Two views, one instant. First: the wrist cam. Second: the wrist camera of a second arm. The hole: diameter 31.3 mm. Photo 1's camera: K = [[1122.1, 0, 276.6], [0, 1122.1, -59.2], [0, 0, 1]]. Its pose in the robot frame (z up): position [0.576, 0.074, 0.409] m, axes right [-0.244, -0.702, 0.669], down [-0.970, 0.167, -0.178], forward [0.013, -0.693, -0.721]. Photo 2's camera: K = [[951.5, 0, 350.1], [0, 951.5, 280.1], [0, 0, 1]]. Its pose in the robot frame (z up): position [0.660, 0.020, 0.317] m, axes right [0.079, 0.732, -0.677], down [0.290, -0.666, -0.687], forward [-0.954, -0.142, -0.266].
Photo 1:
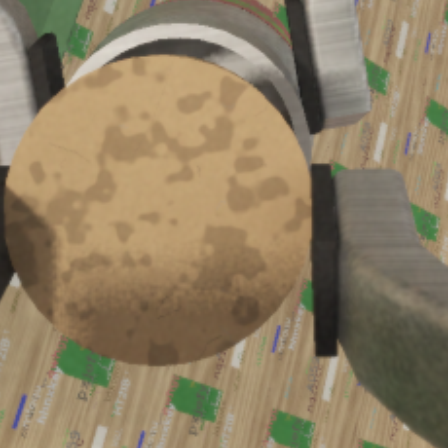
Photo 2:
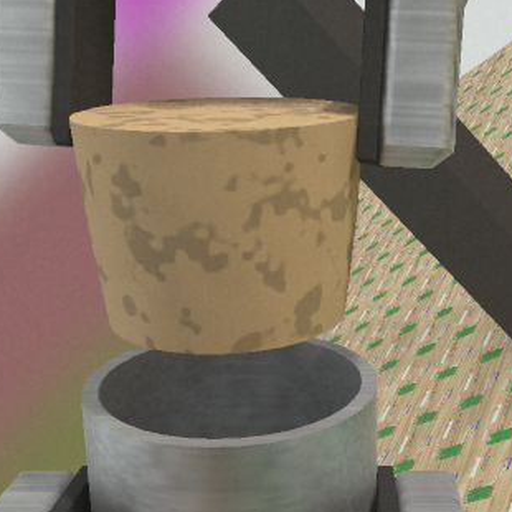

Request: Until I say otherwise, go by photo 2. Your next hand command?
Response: It's lined up and straight, so guide it straight in.
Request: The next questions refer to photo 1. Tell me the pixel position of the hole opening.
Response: (178, 156)
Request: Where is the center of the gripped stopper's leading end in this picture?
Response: (173, 168)
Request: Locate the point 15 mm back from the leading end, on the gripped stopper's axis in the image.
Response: (164, 193)
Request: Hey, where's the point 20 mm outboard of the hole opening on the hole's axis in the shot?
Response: (166, 186)
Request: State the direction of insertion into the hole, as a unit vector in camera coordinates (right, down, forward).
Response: [-0.02, 0.02, 1.00]
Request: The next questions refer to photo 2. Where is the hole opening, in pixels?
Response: (231, 380)
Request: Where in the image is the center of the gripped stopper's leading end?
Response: (229, 312)
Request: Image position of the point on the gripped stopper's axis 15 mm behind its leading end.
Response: (223, 186)
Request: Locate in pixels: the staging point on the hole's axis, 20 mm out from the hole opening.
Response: (225, 218)
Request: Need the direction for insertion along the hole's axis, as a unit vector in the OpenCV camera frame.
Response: [0.00, 0.96, 0.29]
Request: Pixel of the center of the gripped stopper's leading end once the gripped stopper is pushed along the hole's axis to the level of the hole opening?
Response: (231, 380)
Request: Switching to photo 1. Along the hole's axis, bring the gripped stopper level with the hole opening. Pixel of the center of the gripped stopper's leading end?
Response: (178, 156)
